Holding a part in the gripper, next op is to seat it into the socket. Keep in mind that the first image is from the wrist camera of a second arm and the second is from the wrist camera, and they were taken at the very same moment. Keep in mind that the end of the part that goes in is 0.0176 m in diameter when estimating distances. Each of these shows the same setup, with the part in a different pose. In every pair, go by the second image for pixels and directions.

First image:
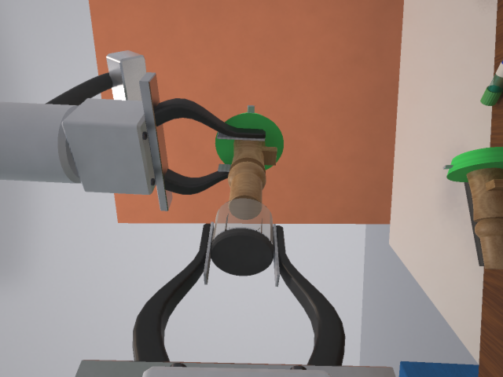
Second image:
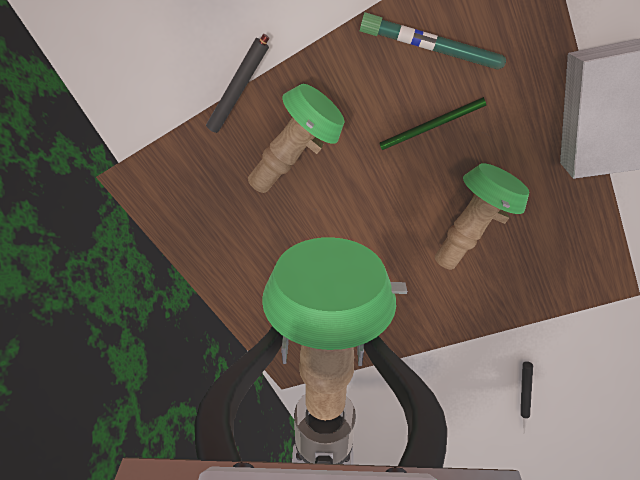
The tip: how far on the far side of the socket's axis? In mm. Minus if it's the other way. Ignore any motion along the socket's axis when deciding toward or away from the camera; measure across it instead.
0.0
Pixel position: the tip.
(325, 402)
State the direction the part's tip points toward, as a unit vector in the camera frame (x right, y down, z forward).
[-0.01, 0.80, 0.60]

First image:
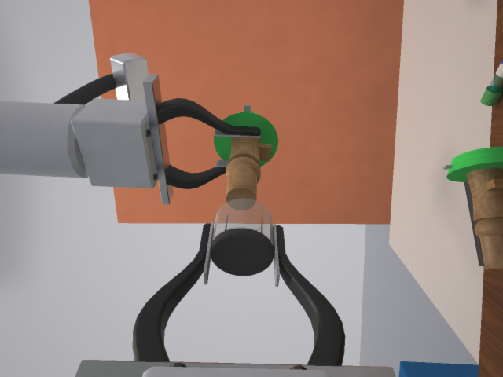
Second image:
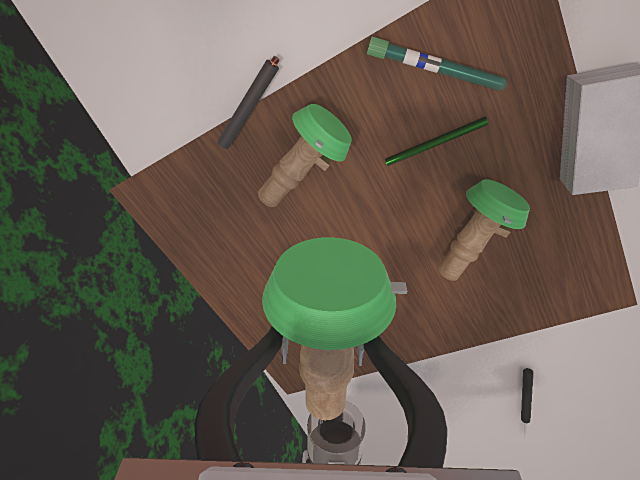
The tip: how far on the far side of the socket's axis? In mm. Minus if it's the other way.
-3.1
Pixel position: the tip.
(325, 402)
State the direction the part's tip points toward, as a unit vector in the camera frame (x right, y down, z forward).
[-0.01, 0.80, 0.60]

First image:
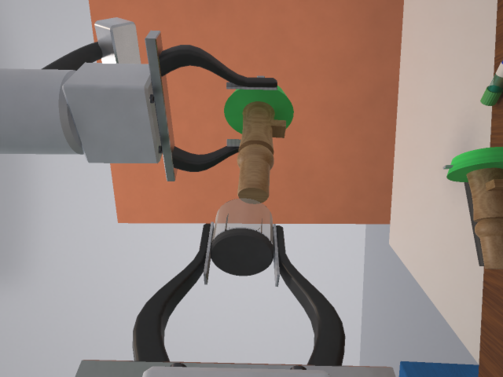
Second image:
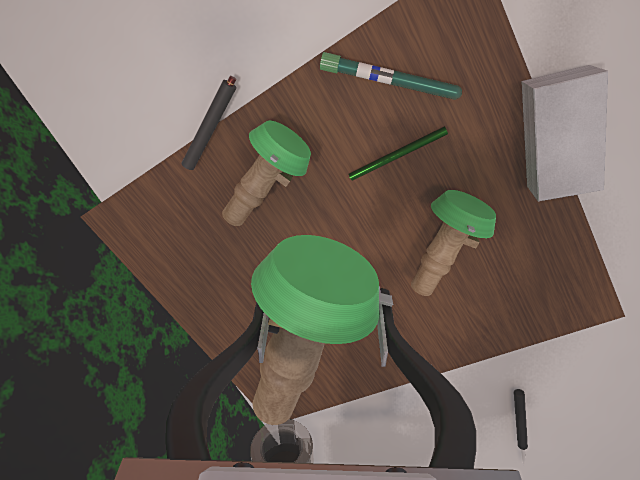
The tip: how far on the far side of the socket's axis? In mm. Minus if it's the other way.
4.4
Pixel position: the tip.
(272, 407)
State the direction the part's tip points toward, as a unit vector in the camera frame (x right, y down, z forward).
[-0.29, 0.81, 0.51]

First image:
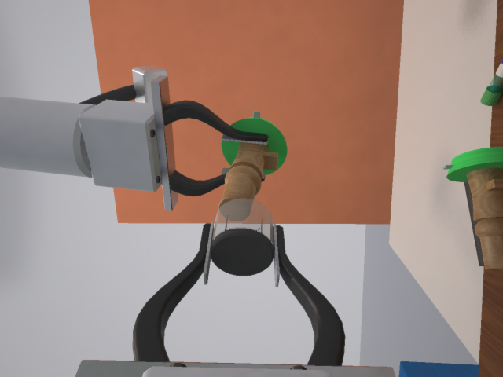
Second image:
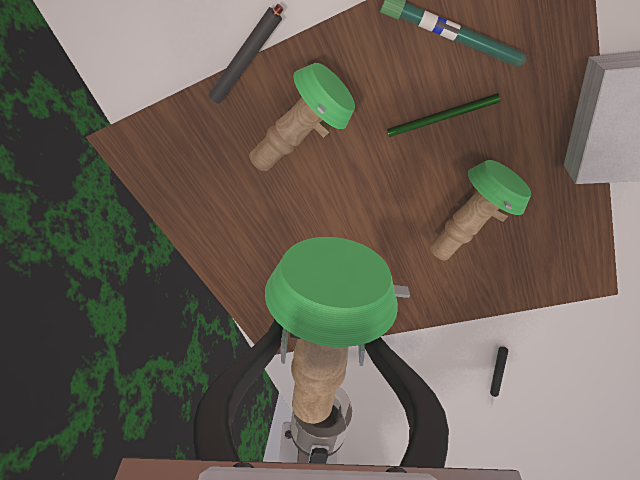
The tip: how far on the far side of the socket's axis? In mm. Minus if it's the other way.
-6.9
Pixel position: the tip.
(311, 405)
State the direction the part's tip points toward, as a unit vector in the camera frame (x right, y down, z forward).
[-0.12, 0.81, 0.57]

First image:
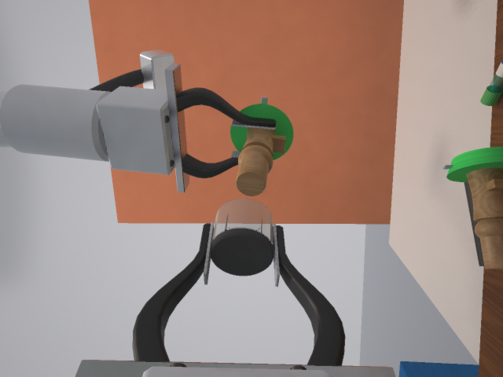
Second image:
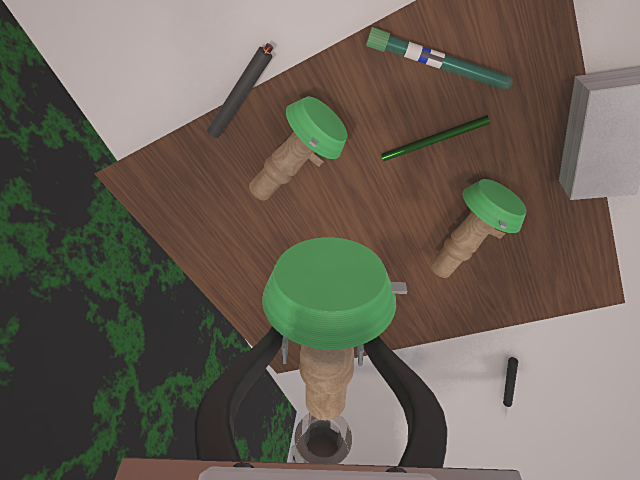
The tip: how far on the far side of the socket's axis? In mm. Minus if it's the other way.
2.1
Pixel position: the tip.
(325, 402)
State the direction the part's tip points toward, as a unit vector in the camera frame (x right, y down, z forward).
[-0.01, 0.80, 0.60]

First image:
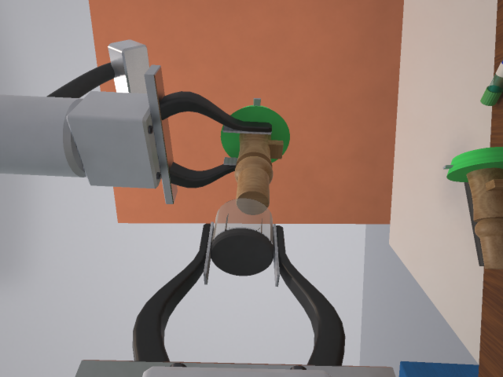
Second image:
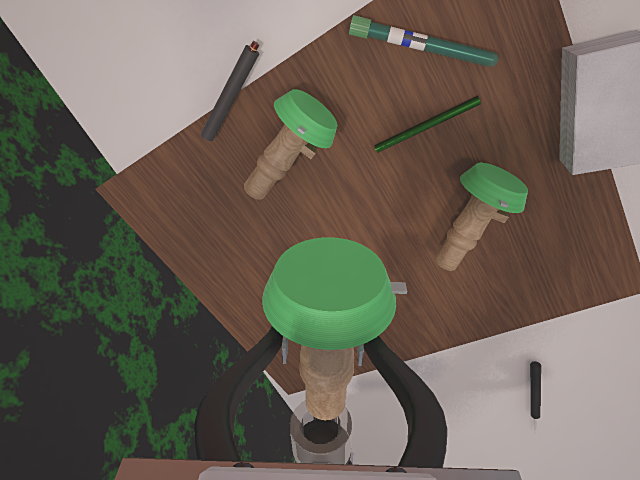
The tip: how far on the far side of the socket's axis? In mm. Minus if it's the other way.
3.7
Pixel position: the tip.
(325, 402)
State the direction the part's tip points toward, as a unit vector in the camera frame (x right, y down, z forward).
[-0.01, 0.80, 0.60]
